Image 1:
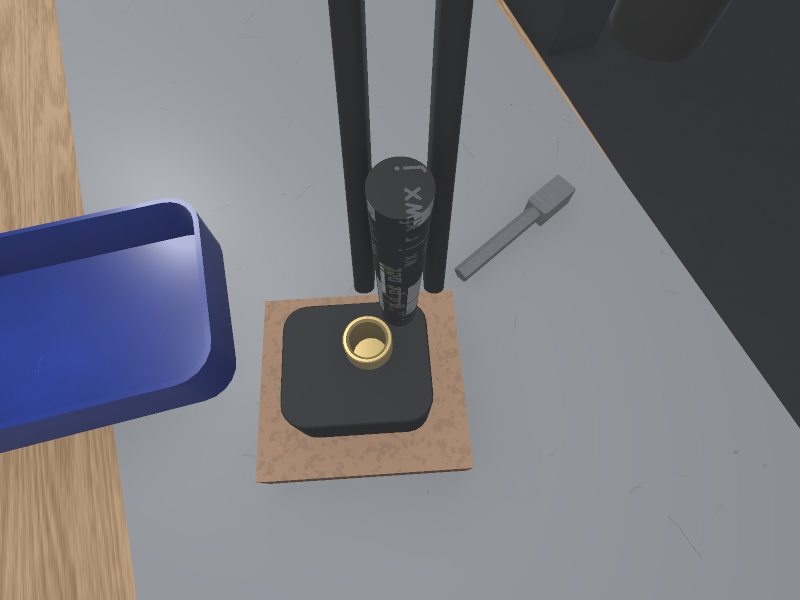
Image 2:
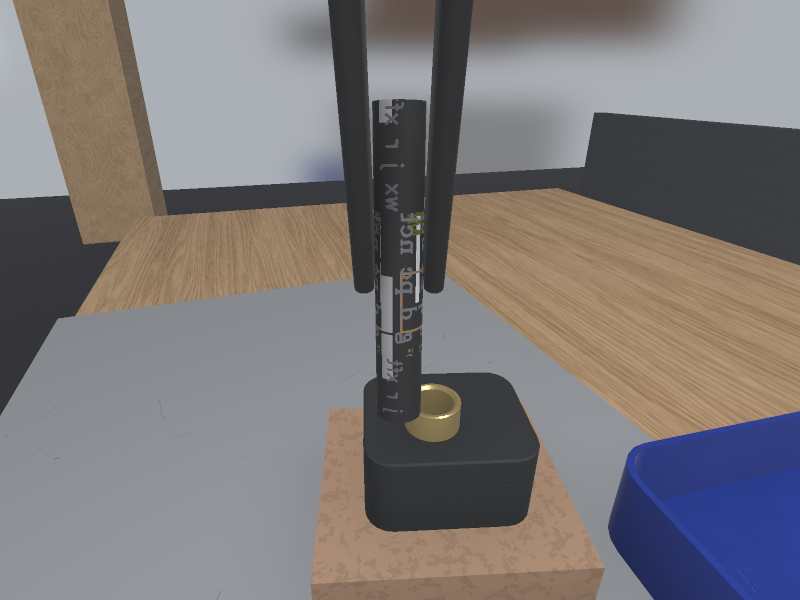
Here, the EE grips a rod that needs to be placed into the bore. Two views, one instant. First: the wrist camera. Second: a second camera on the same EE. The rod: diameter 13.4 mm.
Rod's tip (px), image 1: (398, 308)
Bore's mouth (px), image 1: (367, 338)
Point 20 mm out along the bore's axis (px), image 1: (363, 319)
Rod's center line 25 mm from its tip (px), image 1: (398, 288)
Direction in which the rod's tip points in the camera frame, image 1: [0.00, 0.29, 0.96]
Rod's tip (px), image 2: (398, 410)
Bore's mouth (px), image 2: (433, 399)
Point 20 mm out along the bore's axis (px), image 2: (436, 347)
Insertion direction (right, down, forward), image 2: [-0.01, 0.91, 0.42]
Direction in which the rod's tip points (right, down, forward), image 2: [0.00, 0.95, 0.31]
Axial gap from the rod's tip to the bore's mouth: 3.6 mm
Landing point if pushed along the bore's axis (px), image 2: (398, 420)
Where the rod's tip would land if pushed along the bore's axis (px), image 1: (398, 312)
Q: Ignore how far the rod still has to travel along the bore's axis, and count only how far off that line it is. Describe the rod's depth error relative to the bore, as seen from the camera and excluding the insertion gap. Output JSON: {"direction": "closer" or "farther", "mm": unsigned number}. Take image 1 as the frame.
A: {"direction": "farther", "mm": 9.1}
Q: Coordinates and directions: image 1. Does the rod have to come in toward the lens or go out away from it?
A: in
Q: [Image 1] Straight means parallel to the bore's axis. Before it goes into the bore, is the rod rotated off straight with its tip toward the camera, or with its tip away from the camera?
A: It's rotated with its tip away from the camera.
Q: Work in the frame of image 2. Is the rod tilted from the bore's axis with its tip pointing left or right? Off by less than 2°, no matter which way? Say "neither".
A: neither
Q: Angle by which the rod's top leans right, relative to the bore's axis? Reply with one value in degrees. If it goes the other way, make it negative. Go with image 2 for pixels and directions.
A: -1
